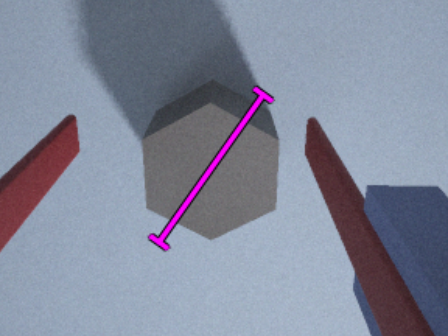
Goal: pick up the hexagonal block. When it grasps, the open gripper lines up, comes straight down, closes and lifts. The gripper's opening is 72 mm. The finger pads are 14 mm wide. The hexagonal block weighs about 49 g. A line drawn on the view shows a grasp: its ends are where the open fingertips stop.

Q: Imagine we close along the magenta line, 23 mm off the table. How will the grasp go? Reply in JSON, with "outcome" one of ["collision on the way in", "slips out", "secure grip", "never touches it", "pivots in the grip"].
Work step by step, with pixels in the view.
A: Open fingertips: (159, 242) and (263, 94)
Way in: clear.
The fingers overlap it by 5 mm from their tips.
Width at the pads: 46 mm
Once gripped, the pads press on it head-on.
Weight: about 49 g
Center of mass: (212, 157), 0 mm horizontally from the middle of where it's gripped
The pads can hold that.
Answer: {"outcome": "secure grip"}
